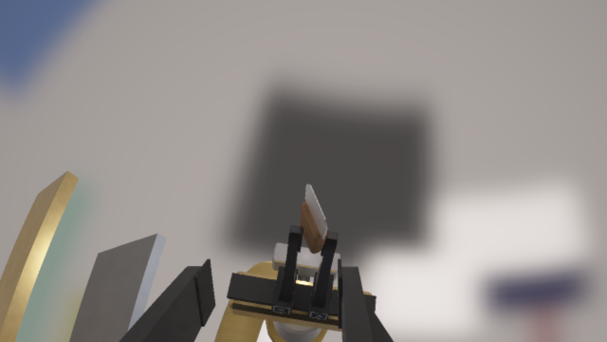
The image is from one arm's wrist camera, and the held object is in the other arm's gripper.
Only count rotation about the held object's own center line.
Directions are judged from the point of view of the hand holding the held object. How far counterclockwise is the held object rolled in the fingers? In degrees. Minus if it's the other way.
-32
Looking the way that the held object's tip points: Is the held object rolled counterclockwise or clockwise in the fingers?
clockwise
